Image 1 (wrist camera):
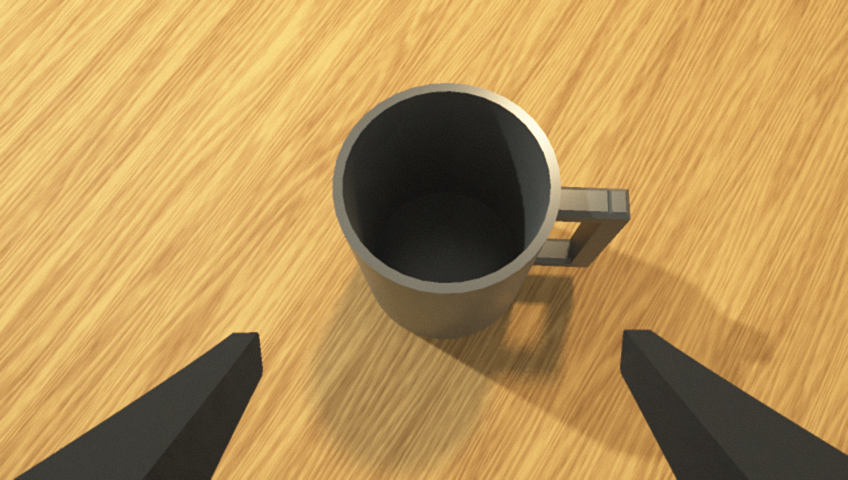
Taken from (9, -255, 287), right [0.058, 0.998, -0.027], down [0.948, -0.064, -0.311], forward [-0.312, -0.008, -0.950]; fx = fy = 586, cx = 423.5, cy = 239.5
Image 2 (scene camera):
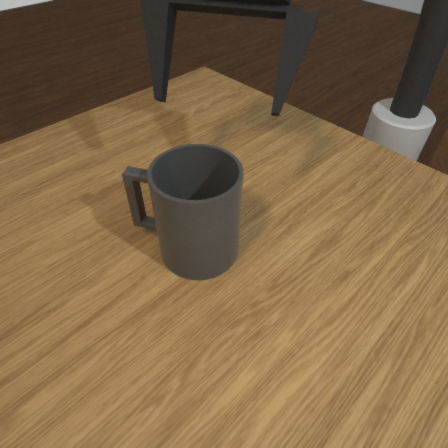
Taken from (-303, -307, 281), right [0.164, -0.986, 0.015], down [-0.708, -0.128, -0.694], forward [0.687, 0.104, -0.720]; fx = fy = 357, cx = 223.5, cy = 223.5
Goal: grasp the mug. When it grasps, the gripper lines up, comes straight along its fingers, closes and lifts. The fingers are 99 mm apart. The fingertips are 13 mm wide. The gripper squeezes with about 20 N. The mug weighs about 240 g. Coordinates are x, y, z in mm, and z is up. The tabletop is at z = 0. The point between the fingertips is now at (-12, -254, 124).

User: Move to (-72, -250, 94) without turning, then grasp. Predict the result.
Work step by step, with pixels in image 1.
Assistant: Open fingertips: (302, 193) and (582, 189)
Their height above the table: 94 mm
Way in: clear.
The fingers overlap it by 10 mm from their tips.
Width at the pads: 79 mm
Once gripped, the pads press on it head-on.
Weight: about 240 g
Center of mass: (459, 234)
The pads can hold that.
Answer: It's held firmly, and lifts cleanly.
